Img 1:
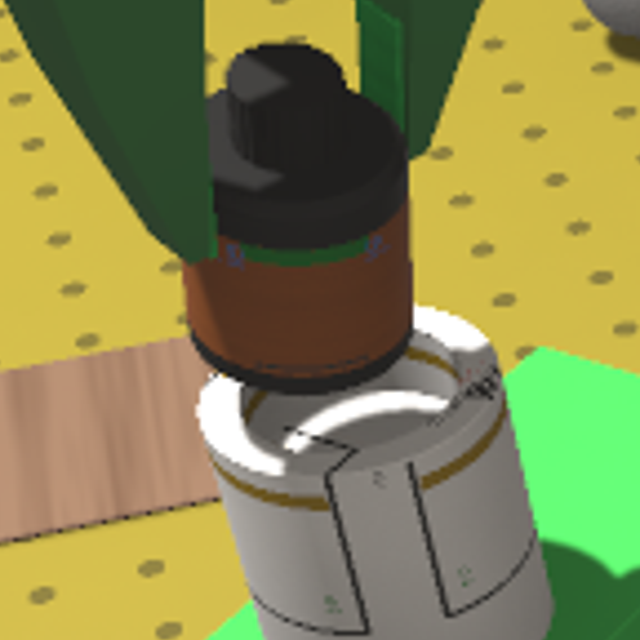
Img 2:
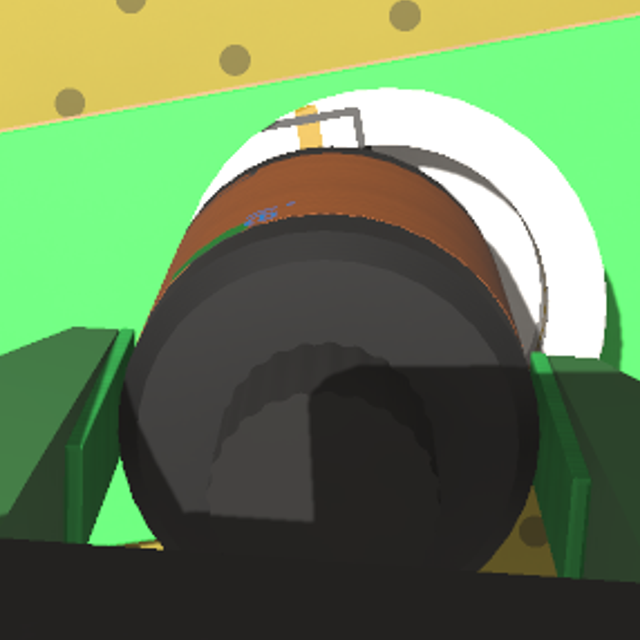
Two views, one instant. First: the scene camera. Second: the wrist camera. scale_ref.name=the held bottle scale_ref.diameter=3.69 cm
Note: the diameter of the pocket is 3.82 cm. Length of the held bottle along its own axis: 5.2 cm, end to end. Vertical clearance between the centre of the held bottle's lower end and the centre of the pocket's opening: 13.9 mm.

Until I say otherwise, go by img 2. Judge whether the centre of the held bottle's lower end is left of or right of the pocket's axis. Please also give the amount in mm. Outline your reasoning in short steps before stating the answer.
Leading end at (333, 304), pocket at (387, 303)
Gap along the axis ≈ 13.9 mm
Pushed straight in, it lands at (340, 292)
Its miss has a component of 46.6 px left
Scale that way ≈ 8.35 px/mm
Offset = 46.6 / 8.35 = 5.6 mm
Final answer: Left, 5.6 mm
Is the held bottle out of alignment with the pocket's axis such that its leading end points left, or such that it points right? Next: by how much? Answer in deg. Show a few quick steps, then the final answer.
Leading end at (333, 304)
50 mm back along its center line: (323, 490)
If it were straight, that would be at (293, 369)
The difference has a component of 29.5 px right
At about 12.51 px/mm, that's 29.5 / 12.51 = 2.4 mm
Its back end leans asin(2.4 / 50) = 3° that way, so its leading end points left
Final answer: Left, 3°
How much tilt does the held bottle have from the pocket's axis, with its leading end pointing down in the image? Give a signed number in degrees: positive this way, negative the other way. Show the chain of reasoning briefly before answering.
Leading end at (333, 304)
50 mm back along its center line: (323, 490)
If it were straight, that would be at (293, 369)
The difference has a component of 122.6 px down in the image
At about 12.48 px/mm, that's 122.6 / 12.48 = 9.8 mm
Its back end leans asin(9.8 / 50) = 11° that way, so its leading end points up in the image
Final answer: -11
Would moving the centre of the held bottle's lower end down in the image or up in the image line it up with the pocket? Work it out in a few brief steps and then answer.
Leading end at (333, 304), pocket at (387, 303)
Gap along the axis ≈ 13.9 mm
Pushed straight in, it lands at (340, 292)
Its miss has a component of 9.8 px up in the image
Scale that way ≈ 8.3 px/mm
Offset = 9.8 / 8.3 = 1.2 mm
Final answer: Down
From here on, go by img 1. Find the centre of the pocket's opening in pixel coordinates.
(349, 386)
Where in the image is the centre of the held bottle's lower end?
(302, 332)
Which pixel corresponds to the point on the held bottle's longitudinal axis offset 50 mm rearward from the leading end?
(286, 87)
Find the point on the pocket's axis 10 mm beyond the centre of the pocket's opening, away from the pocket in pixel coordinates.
(336, 338)
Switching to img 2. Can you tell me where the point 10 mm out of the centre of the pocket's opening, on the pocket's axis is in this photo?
(384, 312)
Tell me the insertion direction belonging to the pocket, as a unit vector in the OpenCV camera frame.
[0.13, -0.02, 0.99]
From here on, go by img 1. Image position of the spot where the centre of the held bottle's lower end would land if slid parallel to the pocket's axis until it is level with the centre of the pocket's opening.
(320, 399)
